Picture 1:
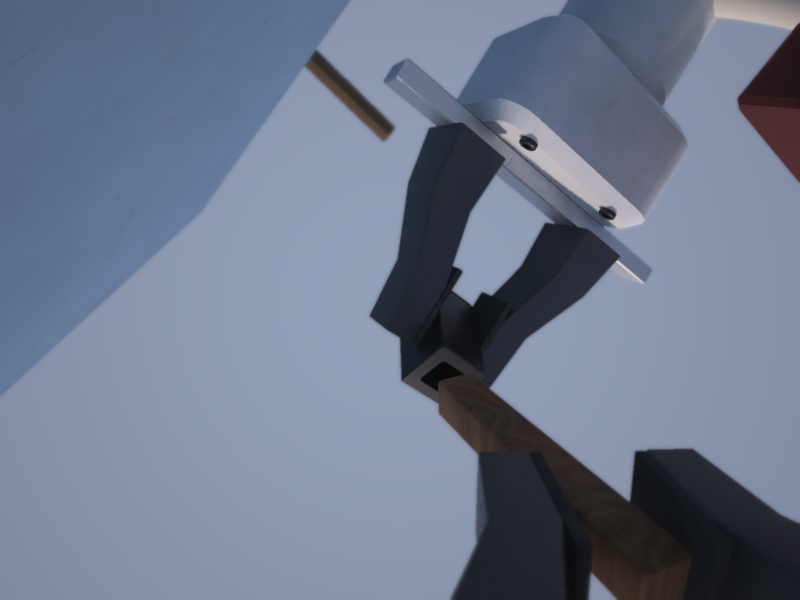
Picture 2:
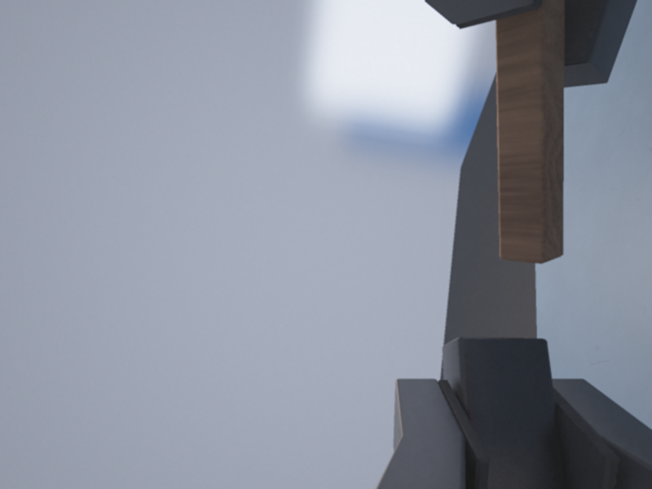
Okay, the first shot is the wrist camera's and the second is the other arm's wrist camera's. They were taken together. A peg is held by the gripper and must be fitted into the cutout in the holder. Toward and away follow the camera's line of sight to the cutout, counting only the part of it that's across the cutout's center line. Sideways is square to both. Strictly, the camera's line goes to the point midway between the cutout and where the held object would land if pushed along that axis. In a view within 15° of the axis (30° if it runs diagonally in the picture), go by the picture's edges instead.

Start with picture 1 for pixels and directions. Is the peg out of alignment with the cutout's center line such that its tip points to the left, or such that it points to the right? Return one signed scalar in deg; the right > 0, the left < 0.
-24
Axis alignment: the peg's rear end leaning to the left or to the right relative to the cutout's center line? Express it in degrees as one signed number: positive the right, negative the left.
+24
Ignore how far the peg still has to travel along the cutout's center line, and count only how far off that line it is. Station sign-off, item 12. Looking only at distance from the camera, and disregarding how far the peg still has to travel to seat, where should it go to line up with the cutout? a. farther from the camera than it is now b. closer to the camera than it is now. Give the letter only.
a
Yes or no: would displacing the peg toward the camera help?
No
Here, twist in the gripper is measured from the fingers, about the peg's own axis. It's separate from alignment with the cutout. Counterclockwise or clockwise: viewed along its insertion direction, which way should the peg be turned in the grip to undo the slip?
It should be turned clockwise in the grip.
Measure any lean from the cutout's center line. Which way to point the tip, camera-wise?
Toward the camera.
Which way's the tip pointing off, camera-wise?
Away from the camera.
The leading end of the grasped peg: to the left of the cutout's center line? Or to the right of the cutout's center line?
Right
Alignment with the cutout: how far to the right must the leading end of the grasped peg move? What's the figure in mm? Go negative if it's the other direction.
-2.3
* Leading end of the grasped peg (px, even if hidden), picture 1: [454, 393]
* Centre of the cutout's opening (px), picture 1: [443, 378]
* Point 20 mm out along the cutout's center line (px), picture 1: [450, 436]
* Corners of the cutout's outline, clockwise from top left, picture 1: [419, 379], [443, 360], [468, 377], [443, 395]
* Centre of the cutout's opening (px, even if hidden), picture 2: [490, 342]
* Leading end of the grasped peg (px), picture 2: [531, 258]
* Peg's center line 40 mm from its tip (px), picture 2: [529, 55]
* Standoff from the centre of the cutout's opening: 16.3 mm
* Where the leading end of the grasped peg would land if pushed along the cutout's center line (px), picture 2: [541, 337]
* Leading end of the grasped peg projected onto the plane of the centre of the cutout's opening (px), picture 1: [448, 347]
